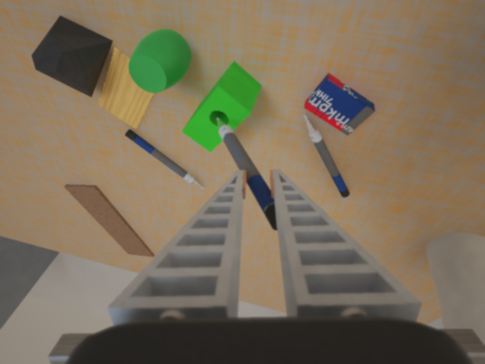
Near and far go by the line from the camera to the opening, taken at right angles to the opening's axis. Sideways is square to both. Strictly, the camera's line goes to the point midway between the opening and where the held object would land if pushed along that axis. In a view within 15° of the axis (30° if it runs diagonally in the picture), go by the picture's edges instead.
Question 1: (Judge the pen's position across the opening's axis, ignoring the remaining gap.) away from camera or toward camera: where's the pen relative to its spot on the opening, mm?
toward camera, 6 mm
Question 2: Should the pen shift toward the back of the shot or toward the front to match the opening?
Toward the back
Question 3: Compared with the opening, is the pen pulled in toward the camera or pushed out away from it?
Pulled in
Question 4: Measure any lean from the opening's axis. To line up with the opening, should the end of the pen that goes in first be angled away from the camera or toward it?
toward
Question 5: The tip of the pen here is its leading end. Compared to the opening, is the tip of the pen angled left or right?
Left.
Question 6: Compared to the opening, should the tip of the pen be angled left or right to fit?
Right.
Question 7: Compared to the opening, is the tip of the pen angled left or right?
Left.
